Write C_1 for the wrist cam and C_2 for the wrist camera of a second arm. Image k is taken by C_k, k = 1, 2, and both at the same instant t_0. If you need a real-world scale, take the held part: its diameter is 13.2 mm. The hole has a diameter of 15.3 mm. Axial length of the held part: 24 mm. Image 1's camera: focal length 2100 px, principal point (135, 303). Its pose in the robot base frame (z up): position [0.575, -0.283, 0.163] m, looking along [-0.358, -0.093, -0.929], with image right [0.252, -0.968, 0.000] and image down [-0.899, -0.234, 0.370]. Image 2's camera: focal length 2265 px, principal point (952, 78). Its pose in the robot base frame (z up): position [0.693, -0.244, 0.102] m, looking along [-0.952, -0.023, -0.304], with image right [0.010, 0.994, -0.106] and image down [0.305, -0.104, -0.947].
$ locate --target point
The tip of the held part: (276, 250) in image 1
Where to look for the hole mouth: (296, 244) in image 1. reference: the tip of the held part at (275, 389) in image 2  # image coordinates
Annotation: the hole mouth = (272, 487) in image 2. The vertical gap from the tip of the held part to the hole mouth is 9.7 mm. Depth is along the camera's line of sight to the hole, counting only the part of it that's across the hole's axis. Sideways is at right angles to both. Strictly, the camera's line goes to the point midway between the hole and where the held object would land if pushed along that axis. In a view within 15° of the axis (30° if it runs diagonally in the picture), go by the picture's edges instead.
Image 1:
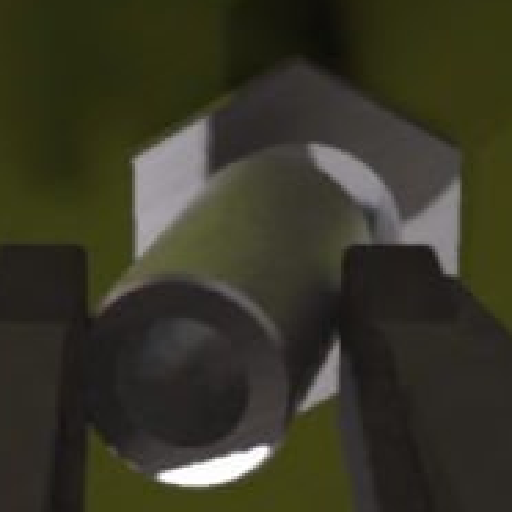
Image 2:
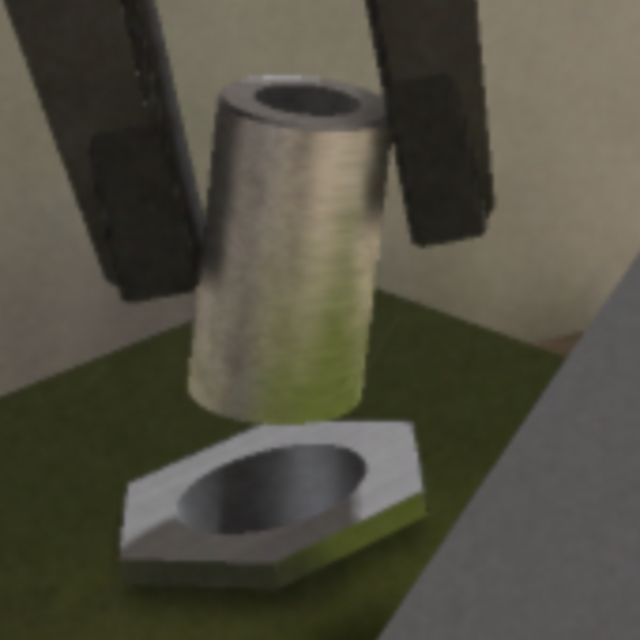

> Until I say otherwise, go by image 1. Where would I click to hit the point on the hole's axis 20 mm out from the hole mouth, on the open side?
(319, 353)
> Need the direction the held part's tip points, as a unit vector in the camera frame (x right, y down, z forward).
[0.28, -0.34, 0.90]
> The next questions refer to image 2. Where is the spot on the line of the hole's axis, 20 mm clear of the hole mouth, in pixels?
(222, 261)
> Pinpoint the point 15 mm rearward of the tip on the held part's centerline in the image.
(295, 212)
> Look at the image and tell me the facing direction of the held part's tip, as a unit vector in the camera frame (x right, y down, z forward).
[-0.17, 0.95, 0.25]
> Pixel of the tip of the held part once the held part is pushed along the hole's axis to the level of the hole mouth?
(299, 498)
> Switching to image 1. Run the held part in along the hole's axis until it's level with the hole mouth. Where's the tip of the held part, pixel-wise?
(267, 203)
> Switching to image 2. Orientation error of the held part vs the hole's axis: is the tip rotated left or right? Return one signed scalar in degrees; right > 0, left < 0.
-16
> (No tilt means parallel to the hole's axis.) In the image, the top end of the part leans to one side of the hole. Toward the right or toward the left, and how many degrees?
Toward the right, 16°
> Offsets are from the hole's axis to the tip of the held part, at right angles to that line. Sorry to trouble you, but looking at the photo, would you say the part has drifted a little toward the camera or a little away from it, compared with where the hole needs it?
toward
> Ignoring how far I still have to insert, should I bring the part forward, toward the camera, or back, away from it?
I should bring it back.
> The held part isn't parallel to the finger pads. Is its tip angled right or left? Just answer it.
Left
